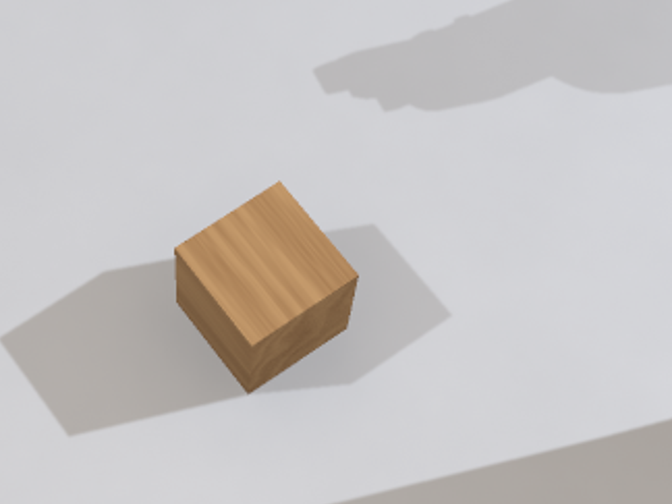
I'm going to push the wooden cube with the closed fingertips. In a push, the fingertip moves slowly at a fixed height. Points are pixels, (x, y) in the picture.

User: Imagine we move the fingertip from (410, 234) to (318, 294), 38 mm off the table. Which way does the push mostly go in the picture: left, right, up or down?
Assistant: left

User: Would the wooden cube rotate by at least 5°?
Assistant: Yes.
